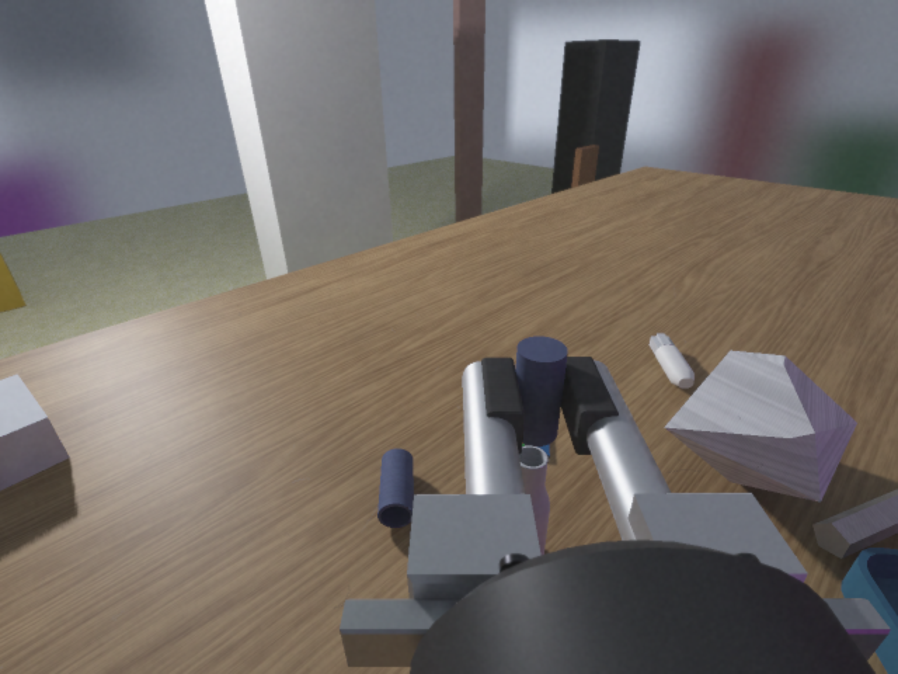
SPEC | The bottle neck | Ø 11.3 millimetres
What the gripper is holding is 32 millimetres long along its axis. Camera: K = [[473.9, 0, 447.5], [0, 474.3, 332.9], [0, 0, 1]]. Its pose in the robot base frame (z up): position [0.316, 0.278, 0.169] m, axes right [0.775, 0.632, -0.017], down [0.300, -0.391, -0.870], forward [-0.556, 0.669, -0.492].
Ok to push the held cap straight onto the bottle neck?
Yes. It's lined up and straight, so slide it straight on.

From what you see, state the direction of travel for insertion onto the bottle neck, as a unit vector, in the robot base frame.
[0.00, 0.00, -1.00]

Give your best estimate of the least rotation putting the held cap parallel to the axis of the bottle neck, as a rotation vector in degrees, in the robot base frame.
[0, 0, 0]
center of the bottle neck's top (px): (531,456)
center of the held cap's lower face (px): (534,431)
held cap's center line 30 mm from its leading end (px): (541,354)
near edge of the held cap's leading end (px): (533,446)
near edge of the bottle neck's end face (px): (530,468)
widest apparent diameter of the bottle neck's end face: 34 px
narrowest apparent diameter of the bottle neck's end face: 23 px
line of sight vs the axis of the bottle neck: 46°
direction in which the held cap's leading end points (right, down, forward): [0.02, 0.87, 0.49]
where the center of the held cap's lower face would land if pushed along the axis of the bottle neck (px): (532,456)
